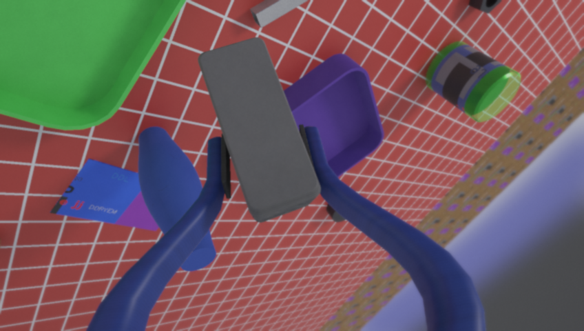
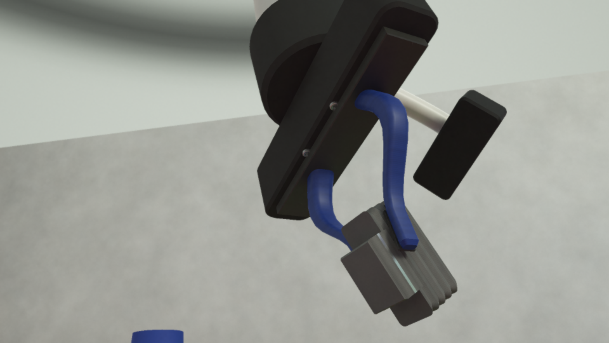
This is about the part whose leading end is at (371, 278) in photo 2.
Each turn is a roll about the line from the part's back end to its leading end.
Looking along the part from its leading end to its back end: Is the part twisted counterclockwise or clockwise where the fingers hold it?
Clockwise
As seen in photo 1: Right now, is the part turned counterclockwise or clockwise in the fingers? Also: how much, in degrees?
12° counterclockwise
